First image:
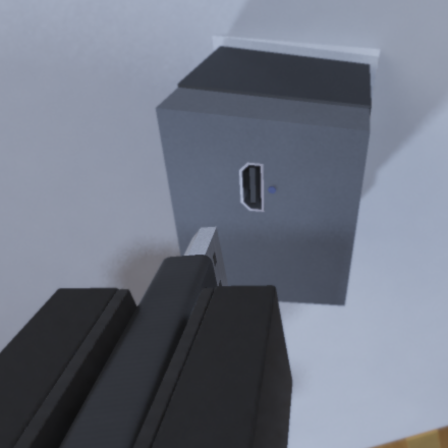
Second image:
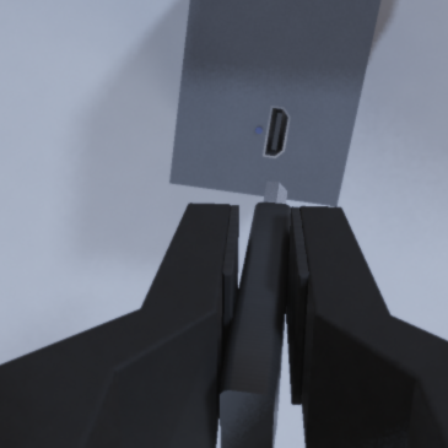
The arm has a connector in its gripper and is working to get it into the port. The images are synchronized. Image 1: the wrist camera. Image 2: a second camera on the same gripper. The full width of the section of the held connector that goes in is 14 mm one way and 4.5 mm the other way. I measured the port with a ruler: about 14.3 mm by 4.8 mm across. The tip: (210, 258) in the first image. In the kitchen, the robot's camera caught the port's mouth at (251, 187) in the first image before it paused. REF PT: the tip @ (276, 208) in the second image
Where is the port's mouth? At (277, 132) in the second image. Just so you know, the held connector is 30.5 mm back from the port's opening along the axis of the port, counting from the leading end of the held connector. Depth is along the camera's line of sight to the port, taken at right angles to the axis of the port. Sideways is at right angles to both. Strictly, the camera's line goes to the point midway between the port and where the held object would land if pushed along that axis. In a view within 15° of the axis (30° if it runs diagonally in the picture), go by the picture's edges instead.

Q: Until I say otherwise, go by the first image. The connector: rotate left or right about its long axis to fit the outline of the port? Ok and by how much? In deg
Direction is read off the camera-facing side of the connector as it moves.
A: right, 7 degrees
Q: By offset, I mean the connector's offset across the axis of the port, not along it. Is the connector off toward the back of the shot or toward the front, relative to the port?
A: Toward the front
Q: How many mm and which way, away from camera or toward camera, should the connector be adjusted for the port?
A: 5.9 mm away from the camera.
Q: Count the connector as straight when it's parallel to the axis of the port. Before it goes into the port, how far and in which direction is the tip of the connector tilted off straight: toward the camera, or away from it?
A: 9° away from the camera
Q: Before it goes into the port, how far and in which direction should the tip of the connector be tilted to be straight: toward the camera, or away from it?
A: 9° toward the camera
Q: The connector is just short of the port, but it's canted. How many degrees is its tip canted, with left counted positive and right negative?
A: +2°
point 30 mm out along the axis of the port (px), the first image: (213, 279)
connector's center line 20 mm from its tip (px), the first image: (173, 352)
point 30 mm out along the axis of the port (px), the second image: (280, 181)
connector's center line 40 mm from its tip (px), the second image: (253, 379)
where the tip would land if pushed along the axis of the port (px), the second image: (273, 153)
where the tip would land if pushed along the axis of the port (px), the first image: (251, 167)
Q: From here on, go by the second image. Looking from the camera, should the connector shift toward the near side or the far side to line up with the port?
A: Near side
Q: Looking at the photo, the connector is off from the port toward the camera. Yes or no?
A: No
